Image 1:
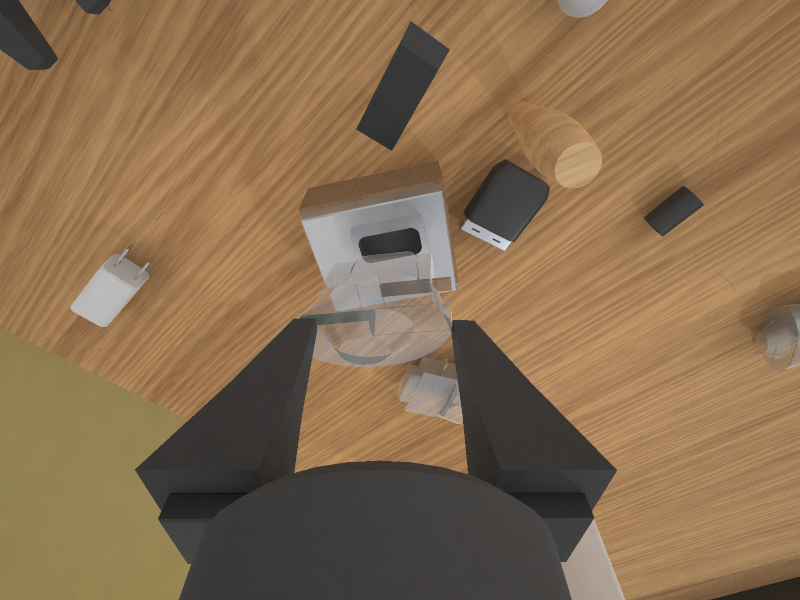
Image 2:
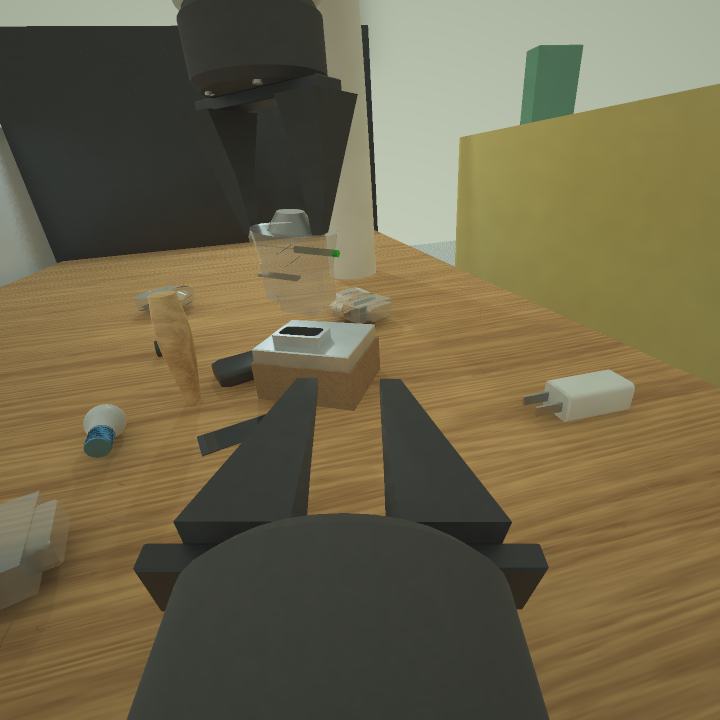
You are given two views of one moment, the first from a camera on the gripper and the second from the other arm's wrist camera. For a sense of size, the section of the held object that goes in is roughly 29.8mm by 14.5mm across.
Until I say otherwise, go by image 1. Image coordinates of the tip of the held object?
(387, 267)

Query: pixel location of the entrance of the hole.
(390, 245)

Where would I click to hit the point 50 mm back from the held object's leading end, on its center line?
(370, 327)

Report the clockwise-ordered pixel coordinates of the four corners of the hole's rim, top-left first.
(356, 238), (417, 226), (423, 253), (364, 264)

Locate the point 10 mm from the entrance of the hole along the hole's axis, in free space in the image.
(390, 256)

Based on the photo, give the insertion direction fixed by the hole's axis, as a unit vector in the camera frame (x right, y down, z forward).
[-0.02, -0.59, 0.80]

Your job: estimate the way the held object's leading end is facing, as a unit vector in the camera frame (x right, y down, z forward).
[0.09, -0.50, 0.86]

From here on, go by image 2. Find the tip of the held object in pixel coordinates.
(302, 309)

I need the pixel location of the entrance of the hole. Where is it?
(301, 331)

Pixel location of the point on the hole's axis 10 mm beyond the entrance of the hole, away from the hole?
(299, 317)

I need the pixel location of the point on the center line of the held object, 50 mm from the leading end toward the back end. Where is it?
(293, 235)

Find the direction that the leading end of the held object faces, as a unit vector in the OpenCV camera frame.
[0.03, 0.82, 0.56]

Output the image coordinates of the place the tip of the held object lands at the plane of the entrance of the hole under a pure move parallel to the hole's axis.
(305, 329)

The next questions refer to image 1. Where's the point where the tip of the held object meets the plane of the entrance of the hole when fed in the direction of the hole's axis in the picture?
(387, 251)

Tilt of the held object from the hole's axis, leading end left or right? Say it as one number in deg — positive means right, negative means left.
6

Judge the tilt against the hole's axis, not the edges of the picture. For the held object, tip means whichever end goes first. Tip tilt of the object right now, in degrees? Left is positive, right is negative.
-6°

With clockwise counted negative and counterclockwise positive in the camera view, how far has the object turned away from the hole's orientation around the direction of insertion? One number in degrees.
-2°

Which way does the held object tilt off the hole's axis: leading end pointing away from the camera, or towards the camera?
away

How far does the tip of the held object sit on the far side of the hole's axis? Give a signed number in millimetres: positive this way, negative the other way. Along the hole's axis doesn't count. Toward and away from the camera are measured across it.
3.1

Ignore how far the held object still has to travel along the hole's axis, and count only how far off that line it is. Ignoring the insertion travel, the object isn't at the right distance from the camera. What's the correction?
Bring it closer to the camera.

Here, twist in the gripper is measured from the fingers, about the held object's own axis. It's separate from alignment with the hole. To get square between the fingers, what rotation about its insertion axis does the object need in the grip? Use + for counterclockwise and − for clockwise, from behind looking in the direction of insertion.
-11°

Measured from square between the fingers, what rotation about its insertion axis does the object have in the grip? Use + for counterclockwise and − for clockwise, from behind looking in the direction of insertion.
11°
